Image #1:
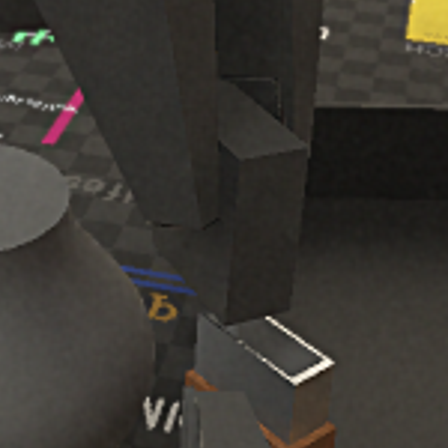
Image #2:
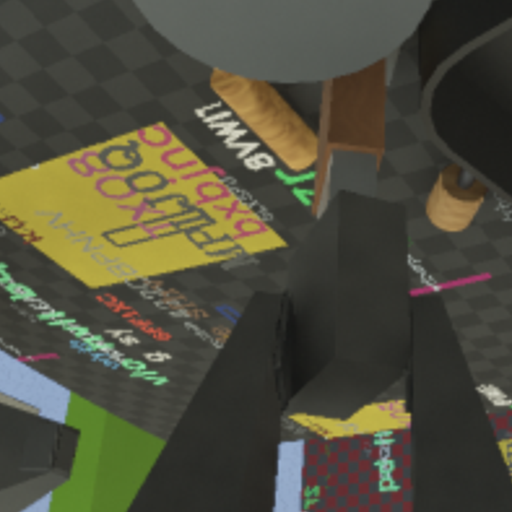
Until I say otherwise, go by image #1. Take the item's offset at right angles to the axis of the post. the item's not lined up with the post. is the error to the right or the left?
to the left
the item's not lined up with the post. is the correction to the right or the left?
to the right
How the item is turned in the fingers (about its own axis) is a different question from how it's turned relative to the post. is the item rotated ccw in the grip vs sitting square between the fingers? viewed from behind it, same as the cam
no
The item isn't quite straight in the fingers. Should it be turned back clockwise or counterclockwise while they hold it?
It should be turned back counterclockwise, 25 degrees.
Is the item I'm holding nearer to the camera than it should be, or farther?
It's farther than it should be.
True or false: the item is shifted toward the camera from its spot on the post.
False
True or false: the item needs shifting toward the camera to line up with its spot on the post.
True
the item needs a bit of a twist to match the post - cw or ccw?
ccw
